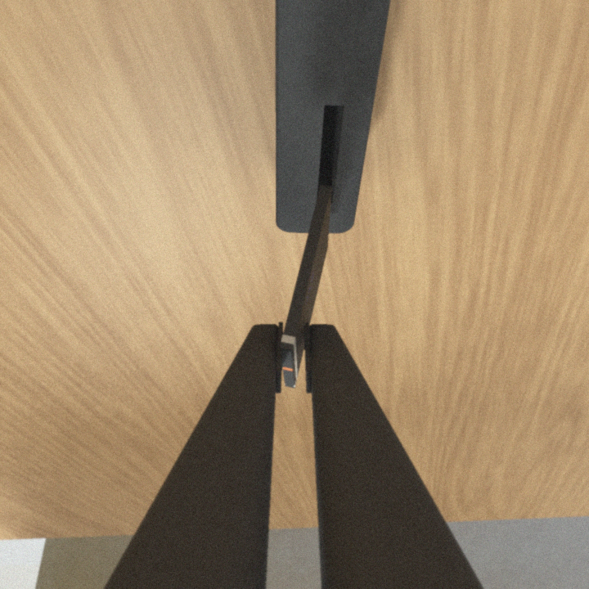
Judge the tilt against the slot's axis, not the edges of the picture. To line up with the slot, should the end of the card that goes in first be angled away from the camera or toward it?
away

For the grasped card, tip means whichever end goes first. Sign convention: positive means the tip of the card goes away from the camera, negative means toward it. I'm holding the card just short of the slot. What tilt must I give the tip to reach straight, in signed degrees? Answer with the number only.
10

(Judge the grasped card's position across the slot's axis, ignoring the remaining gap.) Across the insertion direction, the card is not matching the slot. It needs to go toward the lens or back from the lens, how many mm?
Toward the lens, 9.0 mm.

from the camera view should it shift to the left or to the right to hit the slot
to the right

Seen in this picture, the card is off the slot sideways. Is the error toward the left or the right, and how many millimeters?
Toward the left, 1.4 mm

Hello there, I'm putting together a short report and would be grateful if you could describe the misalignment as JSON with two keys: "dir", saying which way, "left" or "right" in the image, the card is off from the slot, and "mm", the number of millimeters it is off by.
{"dir": "left", "mm": 1.4}

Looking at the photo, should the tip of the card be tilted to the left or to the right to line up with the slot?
To the left.

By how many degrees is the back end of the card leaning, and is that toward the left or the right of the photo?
14°, toward the left.

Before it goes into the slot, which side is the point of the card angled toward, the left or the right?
It's angled toward the right.
